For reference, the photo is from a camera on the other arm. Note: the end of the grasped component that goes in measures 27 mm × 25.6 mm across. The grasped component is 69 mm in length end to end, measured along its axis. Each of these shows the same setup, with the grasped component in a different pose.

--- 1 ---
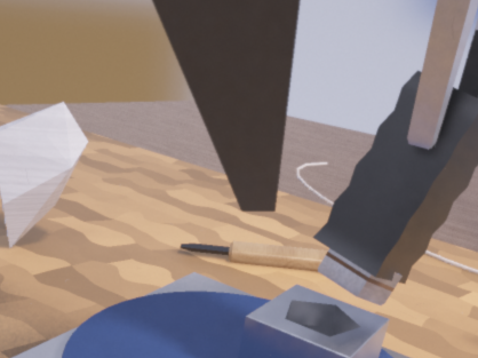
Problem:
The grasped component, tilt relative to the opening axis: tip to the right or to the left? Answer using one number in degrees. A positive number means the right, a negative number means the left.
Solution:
-17.0

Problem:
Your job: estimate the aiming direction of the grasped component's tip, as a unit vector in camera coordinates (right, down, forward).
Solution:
[-0.49, 0.84, 0.25]

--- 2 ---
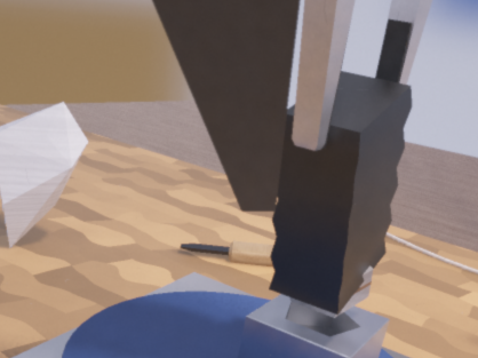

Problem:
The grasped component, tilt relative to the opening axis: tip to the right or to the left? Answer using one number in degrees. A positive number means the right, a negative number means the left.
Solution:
+5.9

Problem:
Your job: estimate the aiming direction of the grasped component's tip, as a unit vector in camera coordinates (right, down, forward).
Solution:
[0.00, 0.76, 0.65]

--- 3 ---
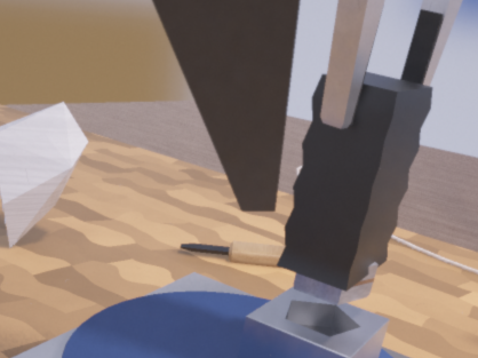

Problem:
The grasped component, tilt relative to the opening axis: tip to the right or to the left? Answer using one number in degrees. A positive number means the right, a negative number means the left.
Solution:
0.0

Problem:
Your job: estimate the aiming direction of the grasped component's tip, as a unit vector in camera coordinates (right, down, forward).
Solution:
[-0.17, 0.88, 0.44]

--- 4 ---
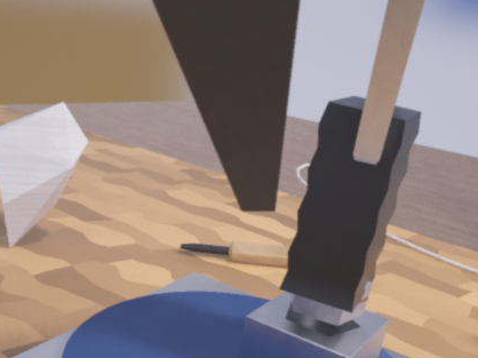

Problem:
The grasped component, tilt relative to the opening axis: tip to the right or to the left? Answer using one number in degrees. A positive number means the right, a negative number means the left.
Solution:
-1.0

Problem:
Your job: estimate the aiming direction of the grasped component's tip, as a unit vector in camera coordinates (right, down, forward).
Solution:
[-0.19, 0.89, 0.42]

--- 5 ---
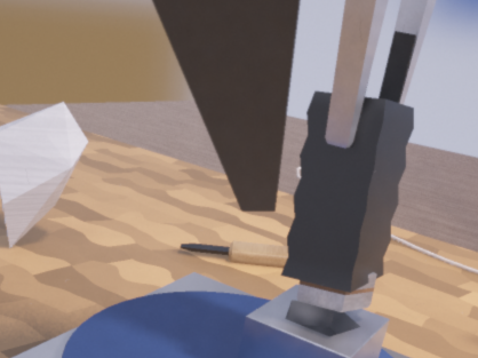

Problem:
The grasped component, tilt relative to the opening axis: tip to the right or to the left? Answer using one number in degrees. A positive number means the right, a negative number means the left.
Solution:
+3.8

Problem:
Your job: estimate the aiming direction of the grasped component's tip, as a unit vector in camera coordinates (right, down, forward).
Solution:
[-0.13, 0.95, 0.29]

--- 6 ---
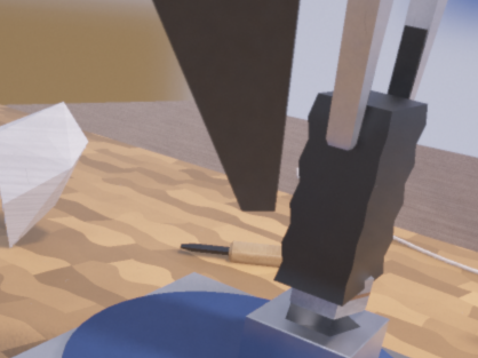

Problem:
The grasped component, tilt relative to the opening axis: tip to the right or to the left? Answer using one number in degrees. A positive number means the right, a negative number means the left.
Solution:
0.0

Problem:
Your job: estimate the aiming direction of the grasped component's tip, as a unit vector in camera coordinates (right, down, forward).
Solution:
[-0.16, 0.88, 0.44]

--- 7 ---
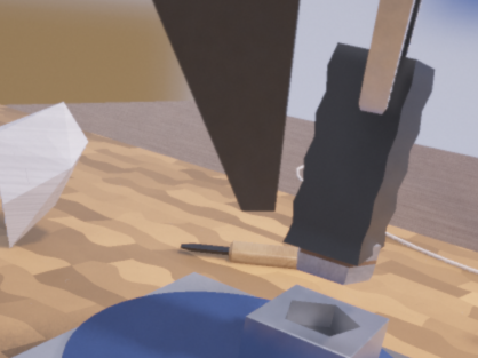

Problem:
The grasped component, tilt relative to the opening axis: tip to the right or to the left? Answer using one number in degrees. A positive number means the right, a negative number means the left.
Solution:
-1.6

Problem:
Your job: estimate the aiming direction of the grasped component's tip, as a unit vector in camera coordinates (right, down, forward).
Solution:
[-0.21, 0.91, 0.36]
